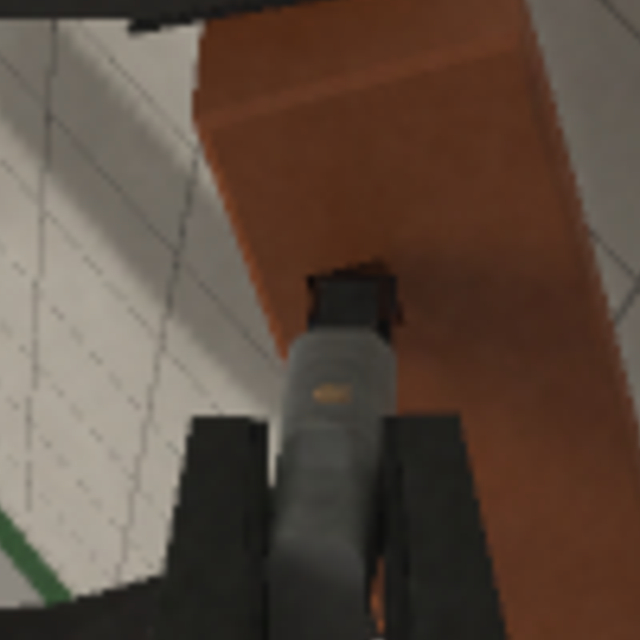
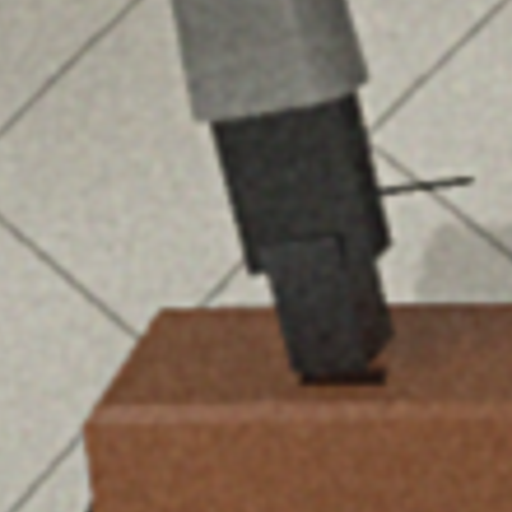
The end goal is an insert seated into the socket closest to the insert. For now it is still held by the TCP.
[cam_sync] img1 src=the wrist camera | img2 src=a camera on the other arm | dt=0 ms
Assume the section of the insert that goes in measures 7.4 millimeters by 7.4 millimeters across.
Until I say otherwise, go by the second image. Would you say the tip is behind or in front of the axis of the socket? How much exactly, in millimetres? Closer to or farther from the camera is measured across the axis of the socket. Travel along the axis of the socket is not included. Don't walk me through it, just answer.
0.0 mm
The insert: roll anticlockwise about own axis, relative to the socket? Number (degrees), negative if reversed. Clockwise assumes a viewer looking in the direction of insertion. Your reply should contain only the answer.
-16
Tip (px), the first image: x=355, y=309
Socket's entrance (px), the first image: x=355, y=301
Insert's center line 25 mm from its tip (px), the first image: x=340, y=418
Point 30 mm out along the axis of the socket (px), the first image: x=360, y=490
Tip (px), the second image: x=344, y=356
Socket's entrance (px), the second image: x=345, y=371
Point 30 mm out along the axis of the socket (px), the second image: x=333, y=42
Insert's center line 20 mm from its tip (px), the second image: x=292, y=145
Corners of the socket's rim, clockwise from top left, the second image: x=308, y=357, x=391, y=357, x=385, y=386, x=297, y=387
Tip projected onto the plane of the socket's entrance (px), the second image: x=345, y=371
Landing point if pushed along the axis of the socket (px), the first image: x=355, y=301
